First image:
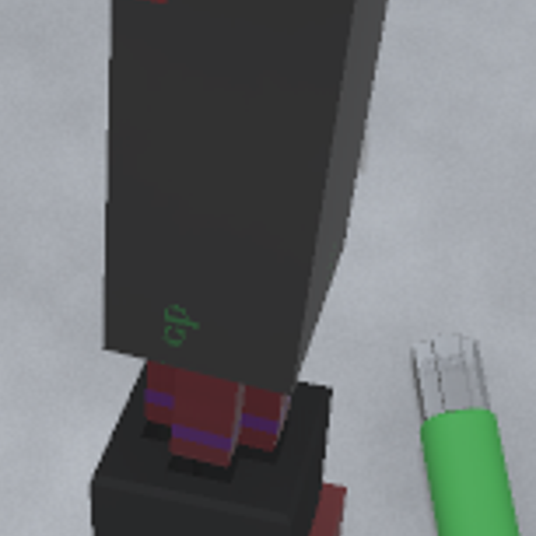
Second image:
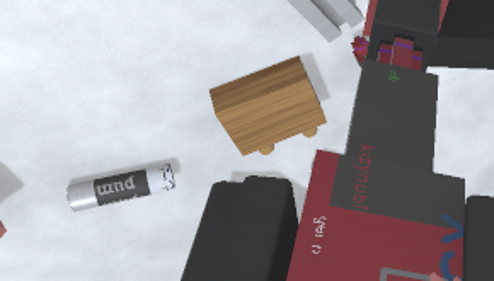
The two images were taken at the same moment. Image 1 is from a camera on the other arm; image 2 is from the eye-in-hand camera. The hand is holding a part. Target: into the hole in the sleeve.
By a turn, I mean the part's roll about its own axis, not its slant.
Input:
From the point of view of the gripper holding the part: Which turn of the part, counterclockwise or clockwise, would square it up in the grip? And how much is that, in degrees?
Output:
10 degrees counterclockwise
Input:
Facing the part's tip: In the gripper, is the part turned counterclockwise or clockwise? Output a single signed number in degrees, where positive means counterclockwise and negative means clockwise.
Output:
10
